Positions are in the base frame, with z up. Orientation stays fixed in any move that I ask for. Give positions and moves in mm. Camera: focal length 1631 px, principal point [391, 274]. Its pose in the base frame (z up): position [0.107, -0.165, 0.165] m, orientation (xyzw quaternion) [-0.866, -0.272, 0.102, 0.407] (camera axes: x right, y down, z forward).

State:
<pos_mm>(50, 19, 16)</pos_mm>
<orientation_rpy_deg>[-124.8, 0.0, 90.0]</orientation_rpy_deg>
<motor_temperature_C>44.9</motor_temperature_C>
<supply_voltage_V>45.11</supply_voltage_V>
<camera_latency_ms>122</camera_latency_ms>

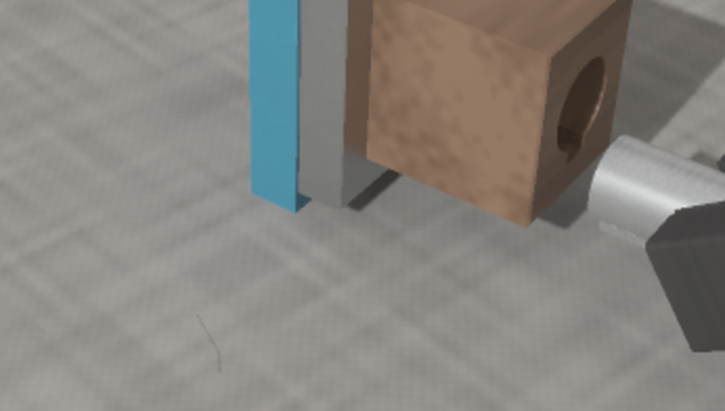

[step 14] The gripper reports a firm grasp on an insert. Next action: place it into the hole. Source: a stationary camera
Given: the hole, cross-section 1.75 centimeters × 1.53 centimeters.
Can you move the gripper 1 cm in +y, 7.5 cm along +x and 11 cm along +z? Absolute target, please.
(125, 29, 126)

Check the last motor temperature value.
44.9 C
